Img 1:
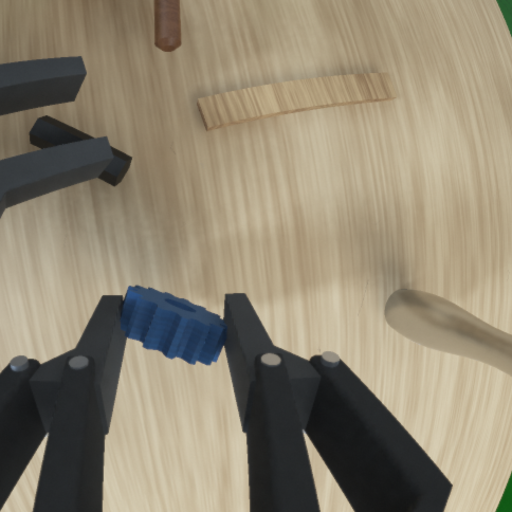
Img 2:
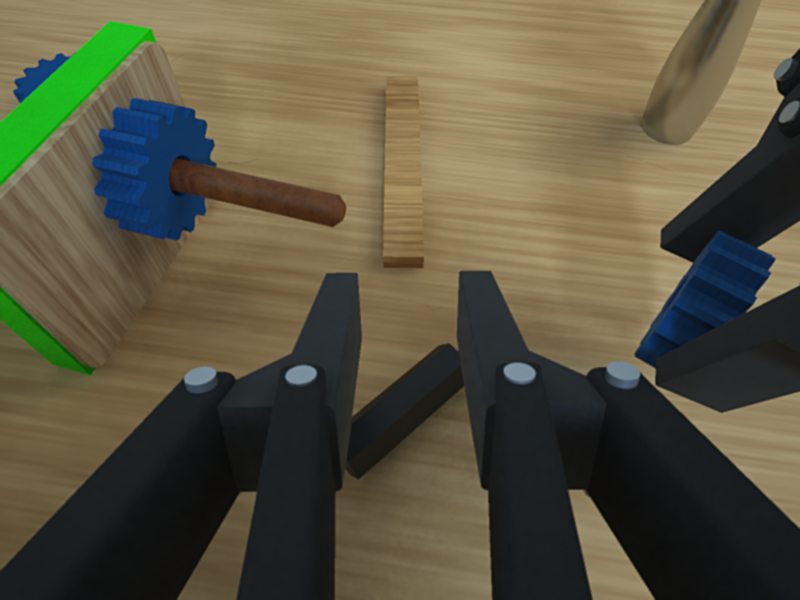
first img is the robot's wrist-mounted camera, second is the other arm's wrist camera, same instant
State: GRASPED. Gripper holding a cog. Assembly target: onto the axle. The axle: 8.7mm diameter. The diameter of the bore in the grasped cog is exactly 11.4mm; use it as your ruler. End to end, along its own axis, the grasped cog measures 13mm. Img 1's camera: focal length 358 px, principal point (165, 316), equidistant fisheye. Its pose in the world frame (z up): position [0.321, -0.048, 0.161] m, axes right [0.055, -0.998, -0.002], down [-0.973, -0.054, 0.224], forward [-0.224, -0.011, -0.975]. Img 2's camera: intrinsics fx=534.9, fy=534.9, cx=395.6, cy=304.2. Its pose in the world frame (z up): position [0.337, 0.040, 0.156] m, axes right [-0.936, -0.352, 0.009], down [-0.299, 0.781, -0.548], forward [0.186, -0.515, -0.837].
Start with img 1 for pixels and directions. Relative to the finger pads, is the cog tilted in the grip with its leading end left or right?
right
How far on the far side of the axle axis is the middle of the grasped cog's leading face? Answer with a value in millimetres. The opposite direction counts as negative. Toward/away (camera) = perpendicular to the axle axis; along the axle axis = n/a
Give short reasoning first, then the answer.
Img 1: leading end at (180, 305), axle at (168, 48)
Img 2: leading end at (674, 295), axle at (343, 212)
Let g be the gap along the axis, d the offset away from img 1's camera, and s the offset to the right in img 1
s ≈ 2.2 mm
In img 1 it looks 76.9 mm out along the axis: 0.87 g + 0.5 d = 76.9
In img 2 it looks 1.7 mm across the axis (down is positive): 0.63 d - 0.78 s = 1.7
Solving: g = 85.3 mm, d = 5.4 mm
Answer: 5.4
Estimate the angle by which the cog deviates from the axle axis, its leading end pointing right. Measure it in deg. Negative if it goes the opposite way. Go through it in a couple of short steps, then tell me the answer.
Leading end at (180, 305)
10 mm back along its center line: (169, 333)
If it were straight, that would be at (180, 334)
The difference has a component of 11.1 px left
At about 3.0 px/mm, that's 11.1 / 3.0 = 3.7 mm
Its back end leans asin(3.7 / 10) = 22° that way, so its leading end points right
Answer: 22
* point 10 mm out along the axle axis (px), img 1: (168, 74)
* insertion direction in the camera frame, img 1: [-0.02, -0.97, -0.22]
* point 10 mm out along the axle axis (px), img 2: (379, 221)
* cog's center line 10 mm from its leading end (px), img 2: (714, 316)
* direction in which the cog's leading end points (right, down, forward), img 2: [-0.79, -0.52, 0.34]
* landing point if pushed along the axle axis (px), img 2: (347, 220)
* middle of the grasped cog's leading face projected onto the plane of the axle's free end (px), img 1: (175, 55)
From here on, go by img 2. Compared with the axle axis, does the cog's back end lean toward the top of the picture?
no
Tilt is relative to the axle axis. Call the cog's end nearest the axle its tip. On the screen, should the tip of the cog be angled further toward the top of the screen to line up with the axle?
No
